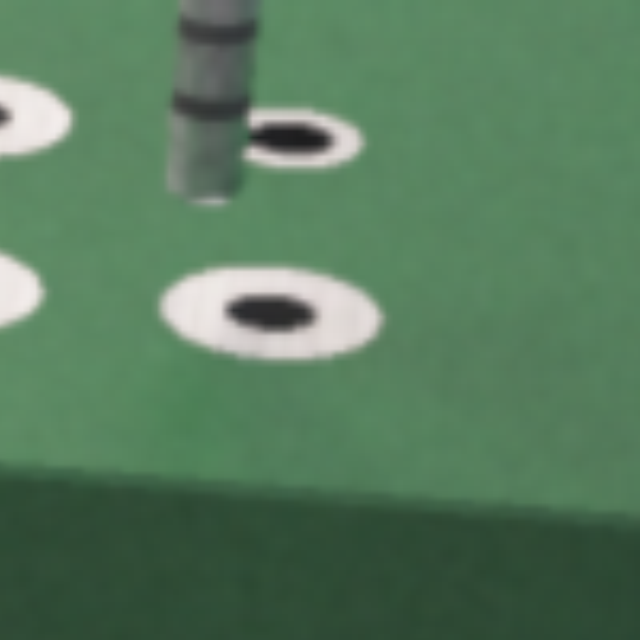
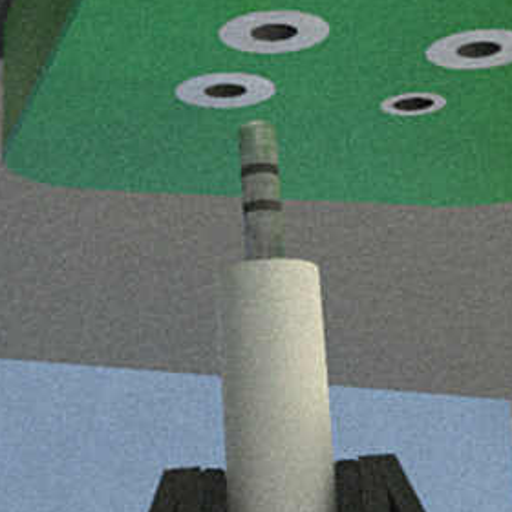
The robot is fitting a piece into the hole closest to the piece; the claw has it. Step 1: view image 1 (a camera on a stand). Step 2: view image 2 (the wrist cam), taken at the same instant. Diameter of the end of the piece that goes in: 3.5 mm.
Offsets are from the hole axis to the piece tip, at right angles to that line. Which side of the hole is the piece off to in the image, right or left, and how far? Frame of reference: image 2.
Right, 2.8 mm
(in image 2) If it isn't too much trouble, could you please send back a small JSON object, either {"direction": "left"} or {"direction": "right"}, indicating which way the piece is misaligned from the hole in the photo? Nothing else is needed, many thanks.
{"direction": "right"}
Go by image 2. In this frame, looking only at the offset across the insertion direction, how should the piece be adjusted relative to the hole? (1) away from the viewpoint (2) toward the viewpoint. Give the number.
1
